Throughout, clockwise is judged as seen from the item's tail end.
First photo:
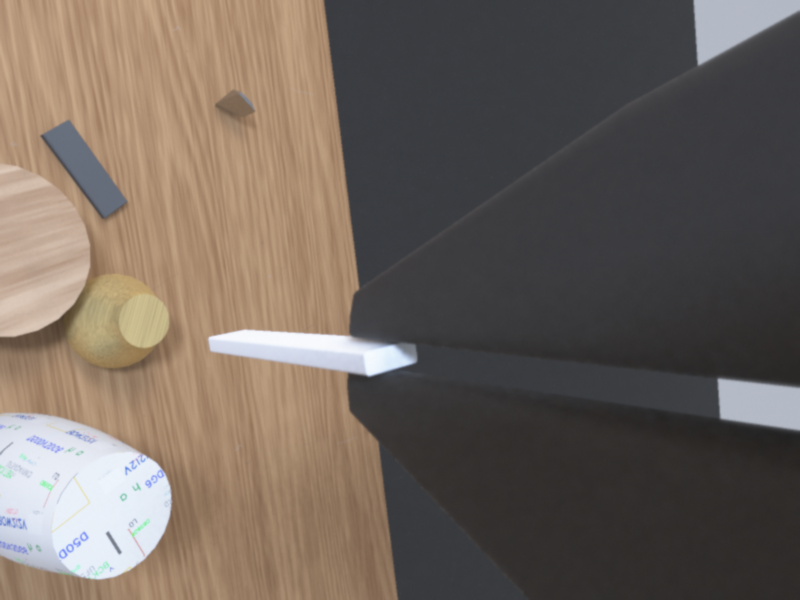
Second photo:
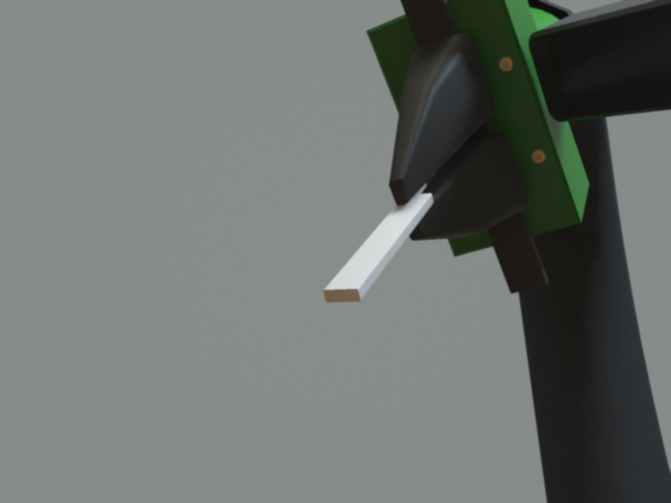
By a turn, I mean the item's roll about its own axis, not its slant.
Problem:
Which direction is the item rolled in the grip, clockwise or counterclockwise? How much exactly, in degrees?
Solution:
counterclockwise, 12°
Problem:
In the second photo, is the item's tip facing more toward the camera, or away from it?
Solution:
toward
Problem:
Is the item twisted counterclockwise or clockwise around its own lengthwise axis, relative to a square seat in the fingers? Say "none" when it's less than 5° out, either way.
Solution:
counterclockwise
